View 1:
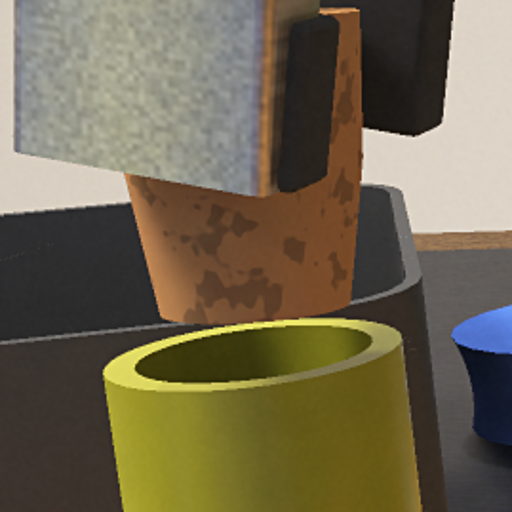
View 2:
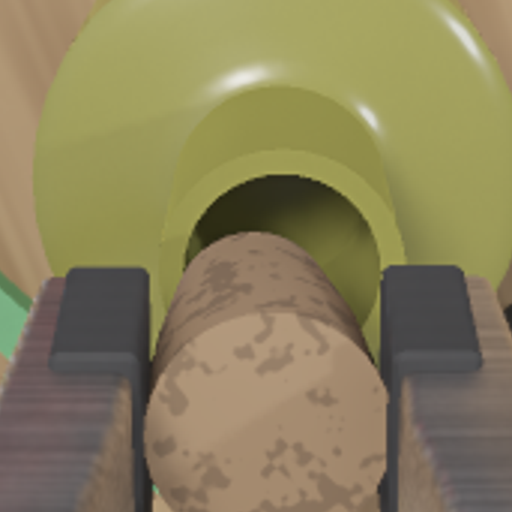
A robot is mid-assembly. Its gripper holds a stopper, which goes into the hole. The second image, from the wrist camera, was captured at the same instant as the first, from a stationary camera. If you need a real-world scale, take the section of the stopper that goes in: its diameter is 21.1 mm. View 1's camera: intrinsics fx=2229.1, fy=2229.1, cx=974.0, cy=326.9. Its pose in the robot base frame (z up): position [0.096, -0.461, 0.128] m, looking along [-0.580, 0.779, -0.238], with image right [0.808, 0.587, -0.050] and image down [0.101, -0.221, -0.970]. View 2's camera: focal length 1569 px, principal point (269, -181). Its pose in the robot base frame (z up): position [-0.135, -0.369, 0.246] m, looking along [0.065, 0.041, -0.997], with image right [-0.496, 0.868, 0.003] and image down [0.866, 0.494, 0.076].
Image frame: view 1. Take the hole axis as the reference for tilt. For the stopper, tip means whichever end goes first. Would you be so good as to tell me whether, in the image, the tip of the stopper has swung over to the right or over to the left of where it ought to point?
It has swung 2.6° over to the left.
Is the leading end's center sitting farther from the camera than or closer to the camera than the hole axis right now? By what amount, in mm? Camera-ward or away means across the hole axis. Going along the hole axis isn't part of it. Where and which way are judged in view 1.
Closer, 4 mm
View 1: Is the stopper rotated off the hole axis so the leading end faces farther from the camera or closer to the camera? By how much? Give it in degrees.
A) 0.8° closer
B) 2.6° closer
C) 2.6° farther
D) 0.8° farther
B
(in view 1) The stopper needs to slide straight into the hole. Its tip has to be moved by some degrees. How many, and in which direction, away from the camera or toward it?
2.6 degrees, away from the camera.
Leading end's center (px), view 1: (256, 307)
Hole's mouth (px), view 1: (255, 352)
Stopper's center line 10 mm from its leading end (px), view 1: (247, 201)
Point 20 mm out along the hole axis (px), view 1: (227, 144)
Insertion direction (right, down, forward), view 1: [0.05, 0.97, 0.24]
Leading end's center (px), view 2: (252, 309)
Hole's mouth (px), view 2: (282, 271)
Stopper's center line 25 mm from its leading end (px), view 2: (267, 422)
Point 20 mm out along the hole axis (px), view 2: (284, 346)
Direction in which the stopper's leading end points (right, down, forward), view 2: [-0.06, -0.10, 0.99]
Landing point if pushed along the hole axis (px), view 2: (253, 291)
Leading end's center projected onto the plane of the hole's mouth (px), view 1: (263, 361)
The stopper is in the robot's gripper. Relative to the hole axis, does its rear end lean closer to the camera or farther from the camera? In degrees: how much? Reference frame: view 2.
Farther, 1.3°
